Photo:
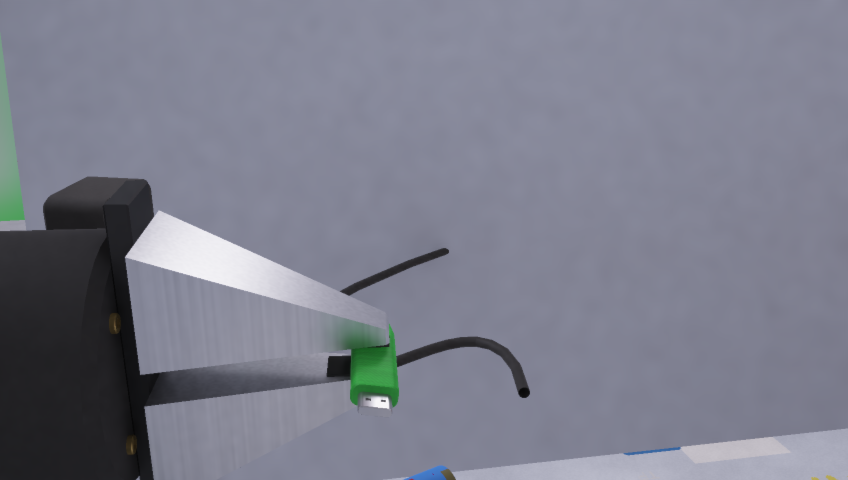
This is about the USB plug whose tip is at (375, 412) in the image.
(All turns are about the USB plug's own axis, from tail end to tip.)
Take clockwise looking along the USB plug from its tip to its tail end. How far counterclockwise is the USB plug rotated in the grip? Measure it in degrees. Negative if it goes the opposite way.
-9
